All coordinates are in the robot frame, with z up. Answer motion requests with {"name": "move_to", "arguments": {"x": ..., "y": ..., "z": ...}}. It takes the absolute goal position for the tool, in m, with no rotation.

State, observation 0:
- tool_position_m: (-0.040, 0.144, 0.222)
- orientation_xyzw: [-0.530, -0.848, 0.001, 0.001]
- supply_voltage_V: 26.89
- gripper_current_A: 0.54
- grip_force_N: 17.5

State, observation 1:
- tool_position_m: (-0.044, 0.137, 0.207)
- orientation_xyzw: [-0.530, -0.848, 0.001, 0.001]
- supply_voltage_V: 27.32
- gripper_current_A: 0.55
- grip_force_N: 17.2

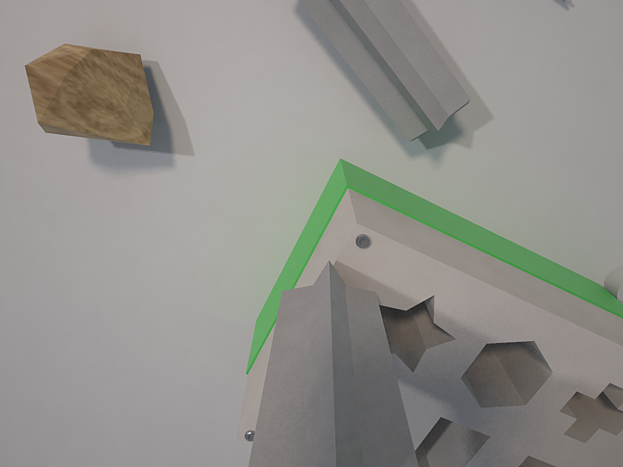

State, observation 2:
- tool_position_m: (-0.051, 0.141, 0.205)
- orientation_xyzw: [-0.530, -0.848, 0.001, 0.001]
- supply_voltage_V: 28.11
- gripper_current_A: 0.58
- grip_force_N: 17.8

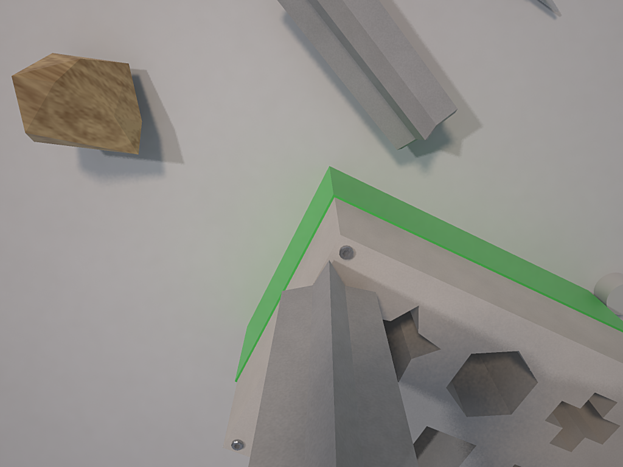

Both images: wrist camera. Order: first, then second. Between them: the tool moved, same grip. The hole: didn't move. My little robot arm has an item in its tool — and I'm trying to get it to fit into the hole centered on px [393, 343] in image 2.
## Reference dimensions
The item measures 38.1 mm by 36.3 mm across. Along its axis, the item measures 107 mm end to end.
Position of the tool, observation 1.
(-0.044, 0.137, 0.207)

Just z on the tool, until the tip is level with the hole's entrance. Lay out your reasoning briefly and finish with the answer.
Now at (-0.051, 0.141, 0.205)
Move by (0.000, 0.000, -0.003)
x: -0.051 + 0.000 = -0.051
y: 0.141 + 0.000 = 0.141
z: 0.205 - 0.003 = 0.202
So: {"name": "move_to", "arguments": {"x": -0.051, "y": 0.141, "z": 0.202}}

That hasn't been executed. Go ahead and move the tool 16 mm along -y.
{"name": "move_to", "arguments": {"x": -0.051, "y": 0.125, "z": 0.205}}
